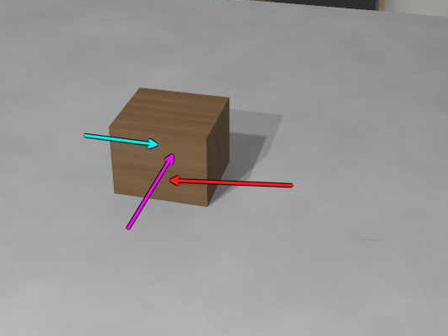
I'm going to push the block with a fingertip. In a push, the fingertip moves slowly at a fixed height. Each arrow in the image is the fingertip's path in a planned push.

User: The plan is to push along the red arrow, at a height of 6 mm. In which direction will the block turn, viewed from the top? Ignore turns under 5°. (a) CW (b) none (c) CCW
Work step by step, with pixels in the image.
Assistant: The push goes from (291, 185) to (171, 180).
In the image, it goes mostly left.
The center of mass is at (172, 145). Projected to the push's height, it's at (172, 164).
The push's line passes below the center of mass.
Pushing left, below the center of mass, turns it clockwise.
Answer: a
